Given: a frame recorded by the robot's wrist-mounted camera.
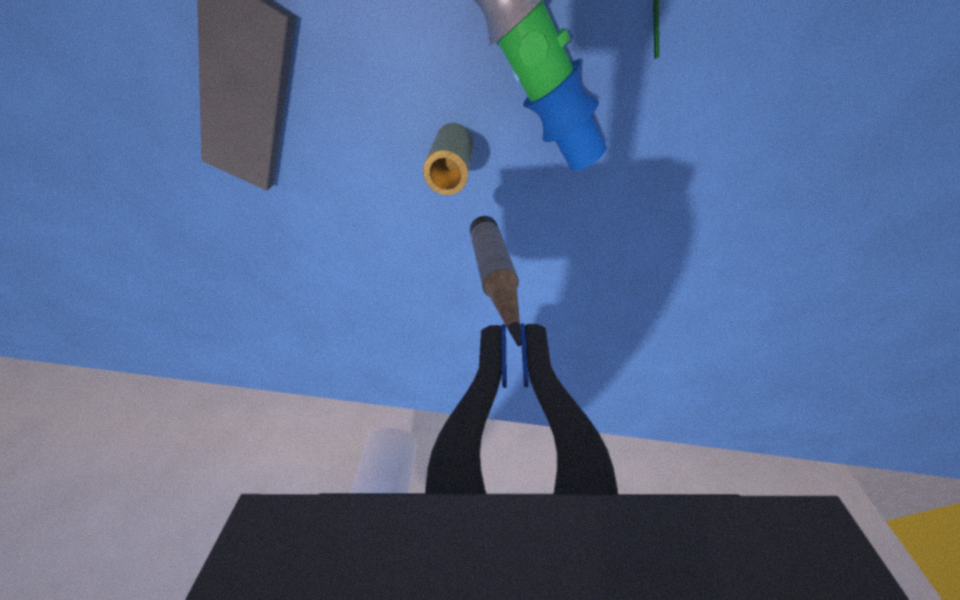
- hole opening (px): [445, 174]
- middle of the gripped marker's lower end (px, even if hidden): [483, 228]
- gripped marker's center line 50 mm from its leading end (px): [499, 280]
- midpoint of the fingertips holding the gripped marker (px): [513, 327]
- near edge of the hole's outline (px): [447, 158]
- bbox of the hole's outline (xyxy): [429, 157, 461, 189]
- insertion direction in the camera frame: [0.03, -0.70, 0.72]
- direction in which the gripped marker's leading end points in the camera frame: [-0.14, -0.62, 0.77]
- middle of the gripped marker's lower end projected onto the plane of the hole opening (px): [483, 222]
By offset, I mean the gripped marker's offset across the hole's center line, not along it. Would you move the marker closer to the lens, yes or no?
Yes
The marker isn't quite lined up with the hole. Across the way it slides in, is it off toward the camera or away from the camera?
away
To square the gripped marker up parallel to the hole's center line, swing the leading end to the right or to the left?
right
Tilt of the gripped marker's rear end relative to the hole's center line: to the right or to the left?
right
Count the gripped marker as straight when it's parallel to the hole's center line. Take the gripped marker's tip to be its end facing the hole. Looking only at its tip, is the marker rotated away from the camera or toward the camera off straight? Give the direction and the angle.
Away from the camera, 7°
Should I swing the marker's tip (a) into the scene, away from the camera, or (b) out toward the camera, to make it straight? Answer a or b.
b
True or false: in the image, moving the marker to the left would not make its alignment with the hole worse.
True
